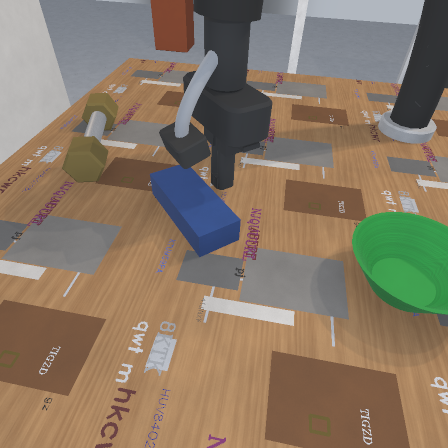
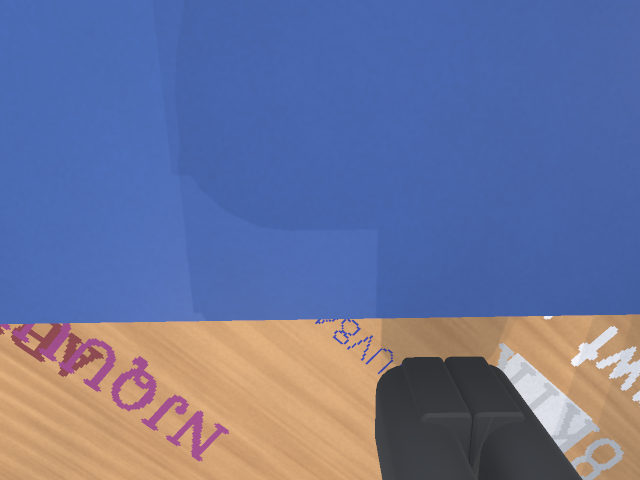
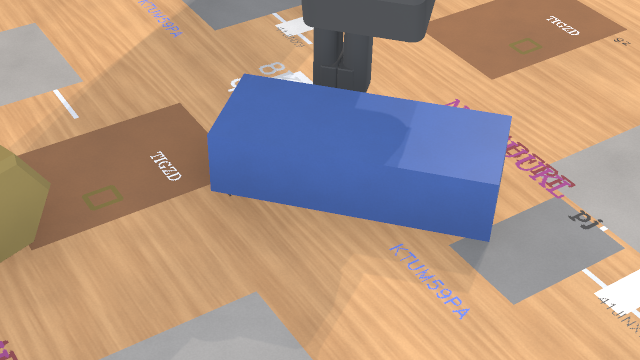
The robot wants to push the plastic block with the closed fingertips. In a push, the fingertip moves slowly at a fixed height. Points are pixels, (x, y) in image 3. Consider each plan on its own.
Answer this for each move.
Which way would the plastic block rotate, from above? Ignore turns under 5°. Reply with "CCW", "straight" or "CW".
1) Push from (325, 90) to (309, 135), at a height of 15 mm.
CCW
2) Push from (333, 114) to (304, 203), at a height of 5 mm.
CCW
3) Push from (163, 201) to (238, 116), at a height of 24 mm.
CW
